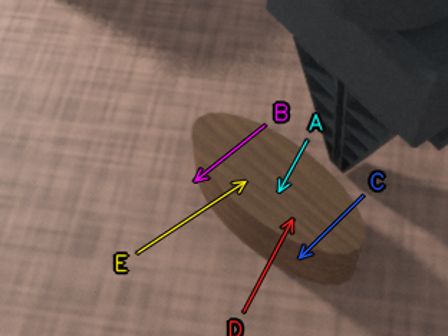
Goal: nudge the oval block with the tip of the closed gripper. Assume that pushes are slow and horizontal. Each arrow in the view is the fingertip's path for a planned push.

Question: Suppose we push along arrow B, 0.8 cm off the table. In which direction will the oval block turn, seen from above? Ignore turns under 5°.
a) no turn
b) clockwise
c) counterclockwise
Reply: c
